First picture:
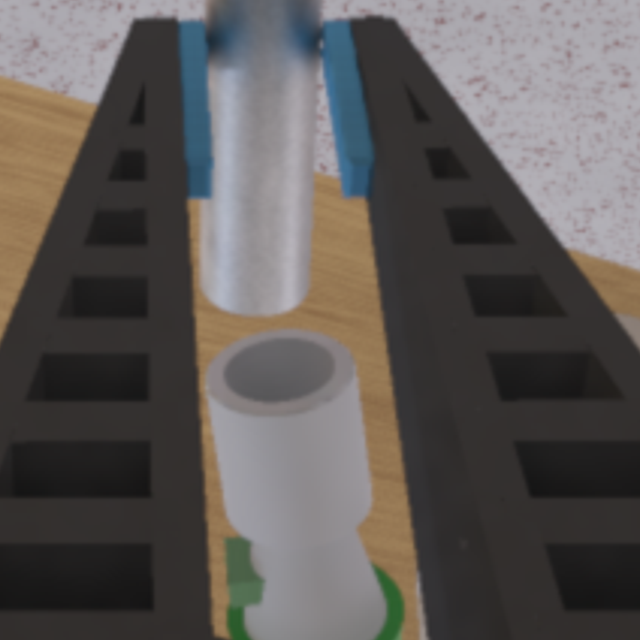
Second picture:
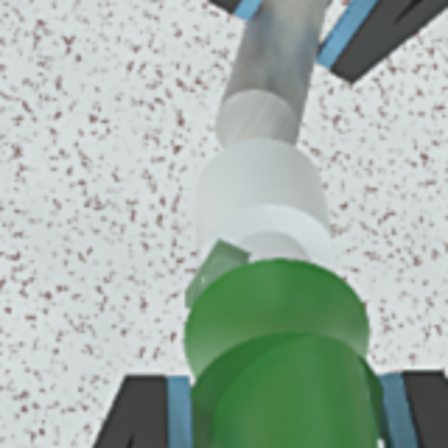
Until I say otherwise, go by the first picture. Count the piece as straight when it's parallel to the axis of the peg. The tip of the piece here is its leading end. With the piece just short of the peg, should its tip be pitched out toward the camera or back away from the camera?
Out toward the camera
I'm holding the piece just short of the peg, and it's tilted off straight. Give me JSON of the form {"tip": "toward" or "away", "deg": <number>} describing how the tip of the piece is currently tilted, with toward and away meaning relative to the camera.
{"tip": "away", "deg": 5}
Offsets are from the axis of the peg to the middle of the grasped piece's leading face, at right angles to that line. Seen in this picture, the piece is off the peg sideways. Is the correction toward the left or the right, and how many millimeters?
Toward the left, 3 mm
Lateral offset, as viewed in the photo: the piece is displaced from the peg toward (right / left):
Right
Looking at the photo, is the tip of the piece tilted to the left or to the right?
To the left.
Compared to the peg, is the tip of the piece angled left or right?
Left.
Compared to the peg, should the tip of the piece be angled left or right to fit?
Right.
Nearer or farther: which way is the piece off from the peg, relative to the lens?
Farther
